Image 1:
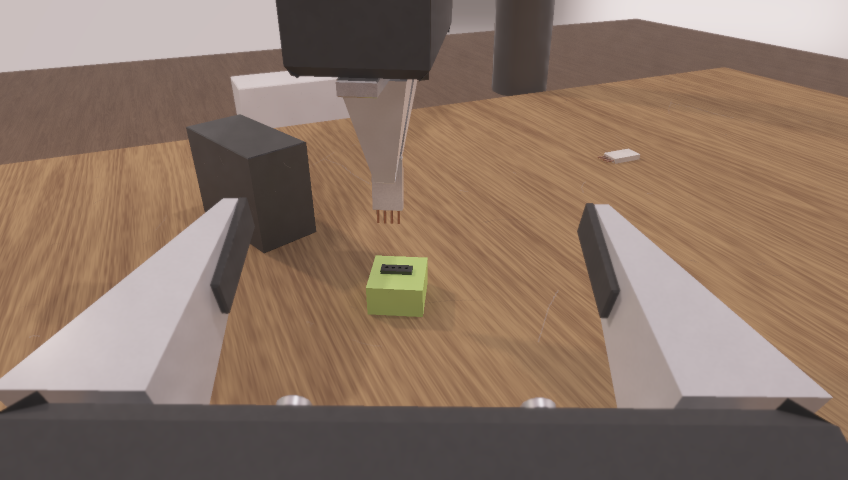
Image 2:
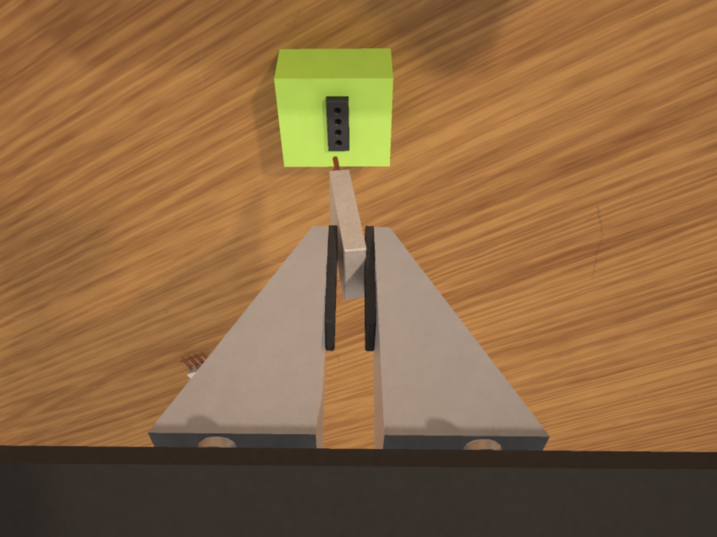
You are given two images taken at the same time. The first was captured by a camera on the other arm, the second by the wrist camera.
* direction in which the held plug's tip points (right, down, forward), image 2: [-0.14, -0.71, 0.69]
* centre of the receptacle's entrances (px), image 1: [396, 267]
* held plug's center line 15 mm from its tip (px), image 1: [387, 194]
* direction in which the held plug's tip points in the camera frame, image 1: [0.00, 0.93, 0.37]
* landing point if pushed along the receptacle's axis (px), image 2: [337, 116]
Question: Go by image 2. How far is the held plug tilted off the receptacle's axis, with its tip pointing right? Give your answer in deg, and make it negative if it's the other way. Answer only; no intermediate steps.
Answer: -8.1
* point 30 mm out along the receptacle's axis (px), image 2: [335, 196]
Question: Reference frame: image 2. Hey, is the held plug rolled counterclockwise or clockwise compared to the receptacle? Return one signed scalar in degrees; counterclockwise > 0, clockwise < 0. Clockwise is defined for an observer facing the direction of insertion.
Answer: -1.7
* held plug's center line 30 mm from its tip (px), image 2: [351, 261]
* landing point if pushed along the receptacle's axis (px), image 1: [390, 267]
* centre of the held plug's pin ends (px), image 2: [335, 176]
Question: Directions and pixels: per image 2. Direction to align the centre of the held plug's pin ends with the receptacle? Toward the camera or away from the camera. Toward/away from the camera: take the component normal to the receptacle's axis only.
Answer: away
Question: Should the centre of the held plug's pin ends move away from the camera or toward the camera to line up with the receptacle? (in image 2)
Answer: away
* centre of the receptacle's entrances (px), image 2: [338, 127]
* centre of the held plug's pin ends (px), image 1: [388, 223]
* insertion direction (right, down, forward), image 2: [0.00, -0.73, 0.69]
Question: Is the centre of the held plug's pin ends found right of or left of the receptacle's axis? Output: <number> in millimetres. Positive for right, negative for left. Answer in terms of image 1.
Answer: -3.4
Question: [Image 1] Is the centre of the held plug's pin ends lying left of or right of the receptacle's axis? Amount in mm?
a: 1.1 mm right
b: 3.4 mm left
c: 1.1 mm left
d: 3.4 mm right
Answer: b
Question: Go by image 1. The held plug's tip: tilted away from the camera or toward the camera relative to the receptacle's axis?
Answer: toward
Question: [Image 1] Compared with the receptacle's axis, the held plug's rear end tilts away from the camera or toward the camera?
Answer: away
